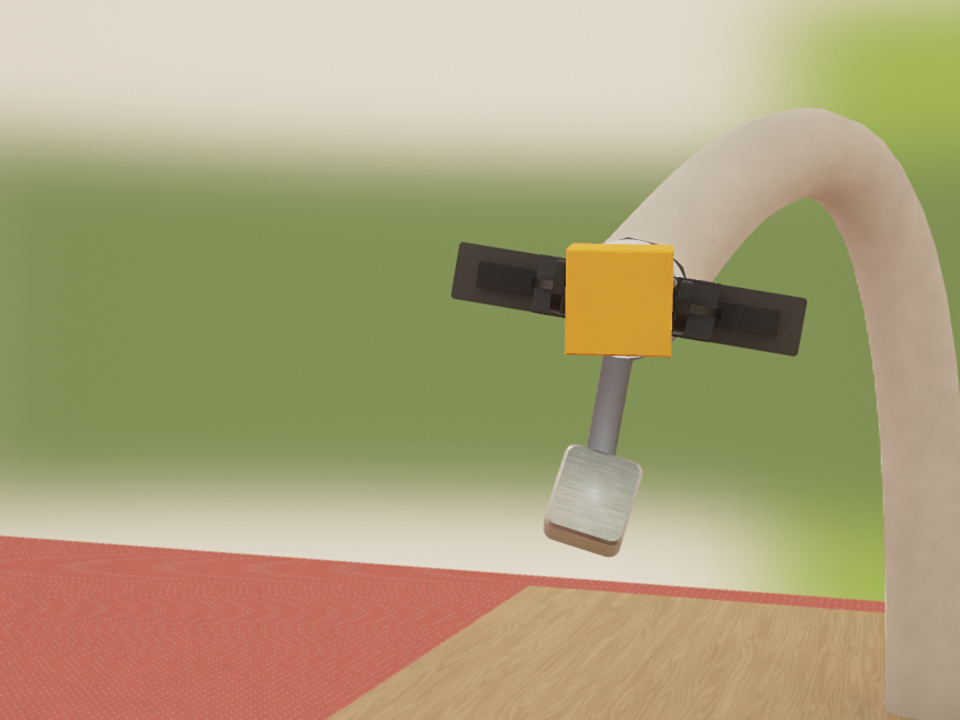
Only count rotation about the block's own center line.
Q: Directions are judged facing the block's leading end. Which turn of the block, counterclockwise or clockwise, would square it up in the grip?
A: clockwise

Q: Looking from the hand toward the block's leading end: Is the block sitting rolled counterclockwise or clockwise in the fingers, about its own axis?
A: clockwise

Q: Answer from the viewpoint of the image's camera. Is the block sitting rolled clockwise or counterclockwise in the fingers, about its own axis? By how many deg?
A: 8° counterclockwise

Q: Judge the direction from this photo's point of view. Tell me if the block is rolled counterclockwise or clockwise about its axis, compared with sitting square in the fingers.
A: counterclockwise
